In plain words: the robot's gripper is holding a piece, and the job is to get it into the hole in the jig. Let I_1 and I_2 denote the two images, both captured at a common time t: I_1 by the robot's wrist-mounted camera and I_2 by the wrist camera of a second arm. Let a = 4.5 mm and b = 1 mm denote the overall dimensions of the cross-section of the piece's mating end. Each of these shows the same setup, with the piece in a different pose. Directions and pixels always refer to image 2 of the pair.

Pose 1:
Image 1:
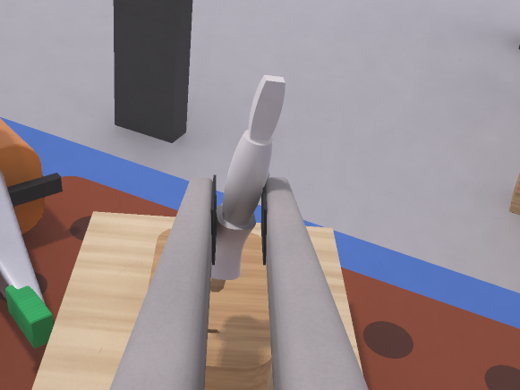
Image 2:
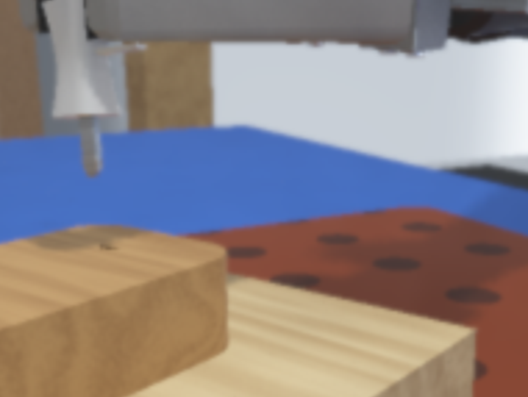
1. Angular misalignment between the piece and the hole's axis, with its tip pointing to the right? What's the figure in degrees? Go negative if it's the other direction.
+1

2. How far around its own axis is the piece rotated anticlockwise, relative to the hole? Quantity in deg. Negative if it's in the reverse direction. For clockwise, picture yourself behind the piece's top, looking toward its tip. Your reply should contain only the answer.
+10

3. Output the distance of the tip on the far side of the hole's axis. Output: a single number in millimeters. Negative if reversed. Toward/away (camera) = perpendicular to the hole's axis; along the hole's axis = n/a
-1.6

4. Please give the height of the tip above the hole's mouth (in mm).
14.1 mm

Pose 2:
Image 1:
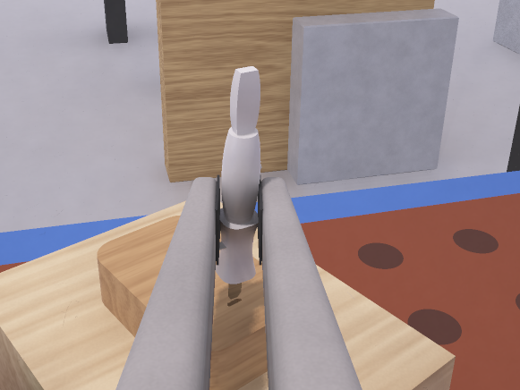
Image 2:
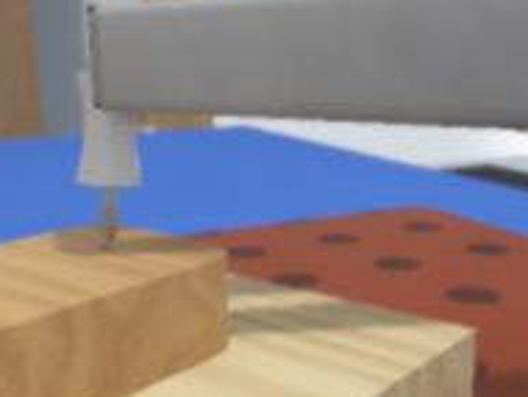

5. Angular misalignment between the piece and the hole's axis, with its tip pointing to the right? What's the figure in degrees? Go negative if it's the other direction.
-5

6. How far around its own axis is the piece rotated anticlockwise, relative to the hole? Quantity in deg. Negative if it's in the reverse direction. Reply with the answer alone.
-10

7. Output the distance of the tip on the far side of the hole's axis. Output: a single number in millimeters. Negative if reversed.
-0.1

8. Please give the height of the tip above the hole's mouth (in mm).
1.6 mm

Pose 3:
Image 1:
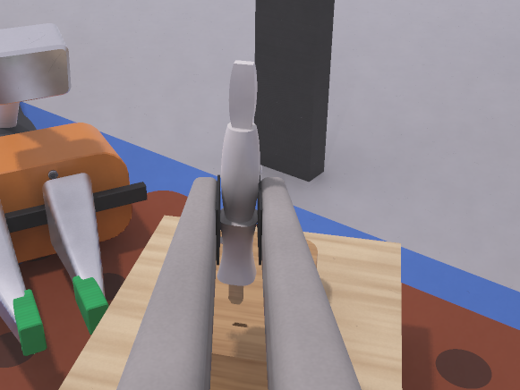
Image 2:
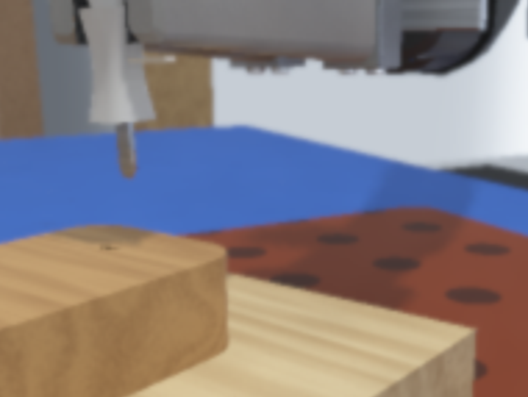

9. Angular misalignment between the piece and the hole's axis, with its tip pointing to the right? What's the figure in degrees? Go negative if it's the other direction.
+1

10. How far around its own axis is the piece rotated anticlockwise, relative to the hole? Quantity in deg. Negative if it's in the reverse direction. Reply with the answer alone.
+2

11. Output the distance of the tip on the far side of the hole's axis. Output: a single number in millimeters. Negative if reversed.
+3.3

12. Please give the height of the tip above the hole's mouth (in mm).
12.8 mm
